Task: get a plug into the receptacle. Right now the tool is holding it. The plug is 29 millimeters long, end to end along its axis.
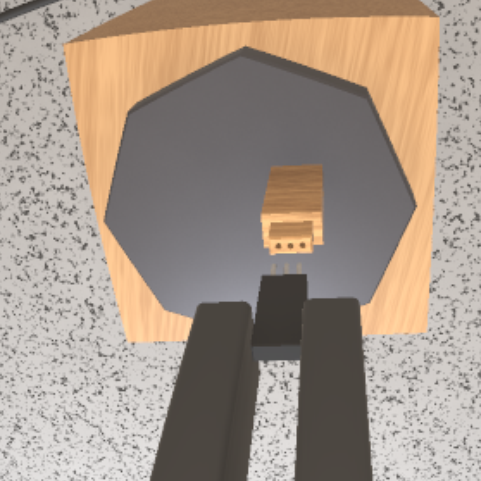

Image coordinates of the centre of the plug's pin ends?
(286,265)
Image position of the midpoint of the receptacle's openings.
(290,245)
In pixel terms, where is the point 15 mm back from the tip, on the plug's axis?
(282,306)
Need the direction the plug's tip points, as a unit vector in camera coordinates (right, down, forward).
[-0.02, -0.58, 0.81]
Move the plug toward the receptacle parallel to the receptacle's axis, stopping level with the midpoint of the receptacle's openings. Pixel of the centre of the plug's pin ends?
(288,248)
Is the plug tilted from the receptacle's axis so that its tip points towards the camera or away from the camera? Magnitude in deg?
0 deg
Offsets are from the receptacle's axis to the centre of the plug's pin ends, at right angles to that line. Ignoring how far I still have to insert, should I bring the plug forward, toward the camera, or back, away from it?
I should bring it forward.
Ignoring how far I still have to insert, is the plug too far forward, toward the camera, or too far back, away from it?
It's too far back.
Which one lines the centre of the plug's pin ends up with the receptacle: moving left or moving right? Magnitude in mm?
0 mm
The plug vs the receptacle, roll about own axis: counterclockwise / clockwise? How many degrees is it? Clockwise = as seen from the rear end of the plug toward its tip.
0 deg
